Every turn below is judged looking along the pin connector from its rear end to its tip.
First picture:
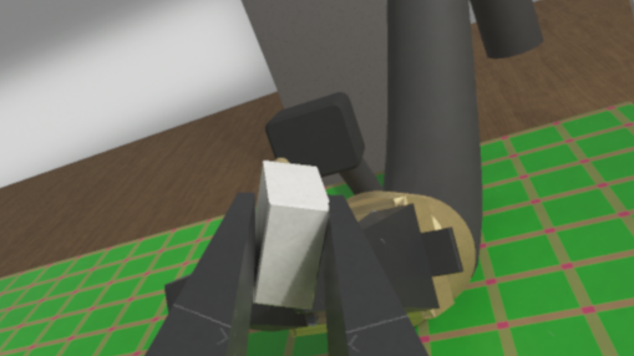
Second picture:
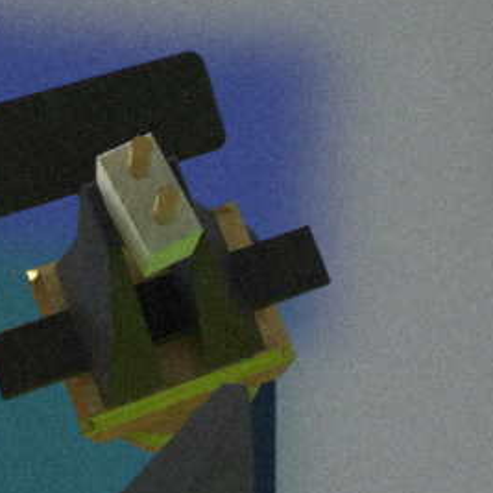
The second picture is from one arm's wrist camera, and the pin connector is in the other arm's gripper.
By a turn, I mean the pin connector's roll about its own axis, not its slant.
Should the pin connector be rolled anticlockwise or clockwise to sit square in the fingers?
anticlockwise

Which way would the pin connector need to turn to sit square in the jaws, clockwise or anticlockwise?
anticlockwise
